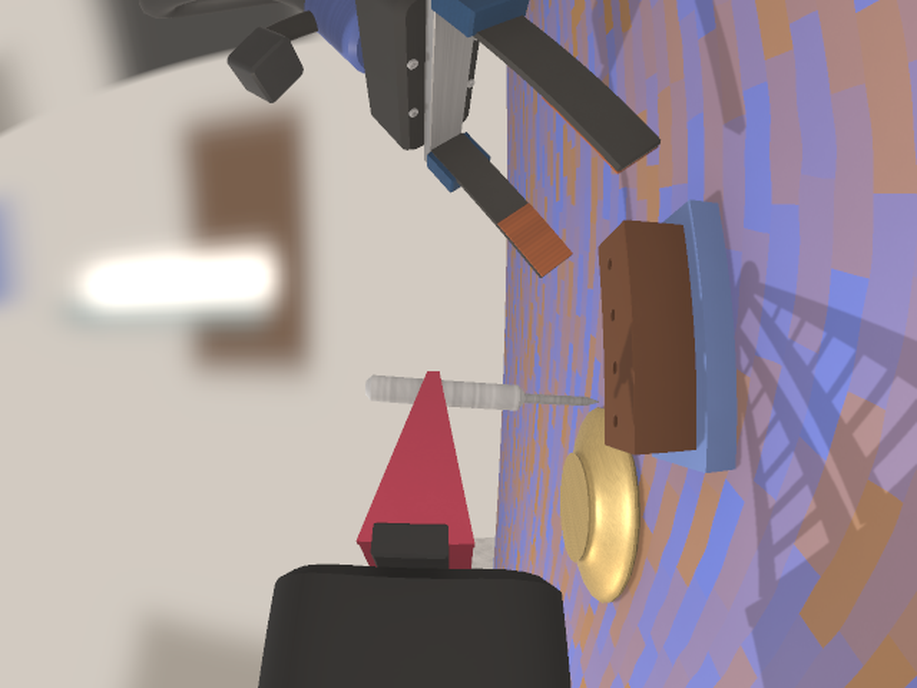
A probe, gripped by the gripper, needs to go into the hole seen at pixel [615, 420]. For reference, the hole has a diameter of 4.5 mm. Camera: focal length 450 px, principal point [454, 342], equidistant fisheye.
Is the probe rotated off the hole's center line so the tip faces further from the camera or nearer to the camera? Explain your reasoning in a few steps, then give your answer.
If it were straight, the probe would be seen about 72° from end-on
It's seen about 67° from end-on
Its back end leans 72 - 67 = 5° nearer to the camera, so its tip points further from the camera
So: further
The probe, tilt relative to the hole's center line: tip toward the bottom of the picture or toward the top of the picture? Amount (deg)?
4° down
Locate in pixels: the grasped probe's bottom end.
[598, 401]
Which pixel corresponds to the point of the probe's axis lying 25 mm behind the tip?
[531, 398]
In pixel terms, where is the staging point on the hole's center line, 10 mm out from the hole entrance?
[588, 421]
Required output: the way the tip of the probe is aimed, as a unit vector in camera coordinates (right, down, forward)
[0.99, 0.08, 0.07]
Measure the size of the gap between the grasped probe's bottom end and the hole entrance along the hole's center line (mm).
5.6
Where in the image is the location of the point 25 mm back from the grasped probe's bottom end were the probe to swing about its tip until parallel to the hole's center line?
[530, 403]
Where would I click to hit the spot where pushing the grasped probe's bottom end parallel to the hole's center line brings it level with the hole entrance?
[613, 401]
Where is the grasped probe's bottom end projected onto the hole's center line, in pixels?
[600, 421]
